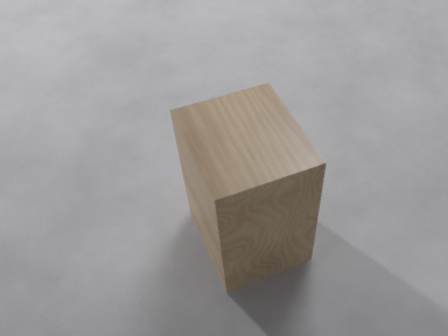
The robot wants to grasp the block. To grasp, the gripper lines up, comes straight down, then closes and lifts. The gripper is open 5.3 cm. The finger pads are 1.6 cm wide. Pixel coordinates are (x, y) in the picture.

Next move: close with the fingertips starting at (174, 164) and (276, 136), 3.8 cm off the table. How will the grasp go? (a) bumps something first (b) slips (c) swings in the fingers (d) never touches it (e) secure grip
e
